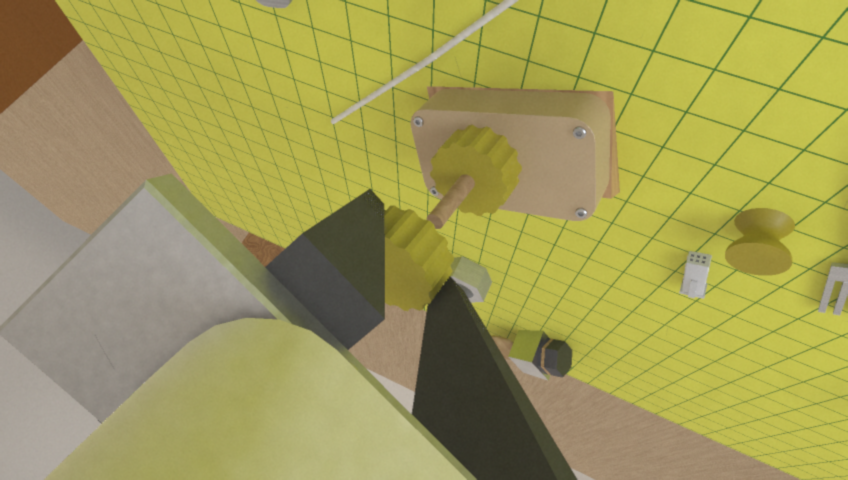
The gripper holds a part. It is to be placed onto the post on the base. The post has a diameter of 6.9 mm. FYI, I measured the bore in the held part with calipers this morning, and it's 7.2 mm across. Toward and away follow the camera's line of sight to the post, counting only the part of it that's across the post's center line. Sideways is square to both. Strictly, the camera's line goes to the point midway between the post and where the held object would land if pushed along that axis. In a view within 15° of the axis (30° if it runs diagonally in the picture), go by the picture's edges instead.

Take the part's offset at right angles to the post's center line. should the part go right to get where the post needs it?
yes

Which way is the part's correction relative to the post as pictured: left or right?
Right
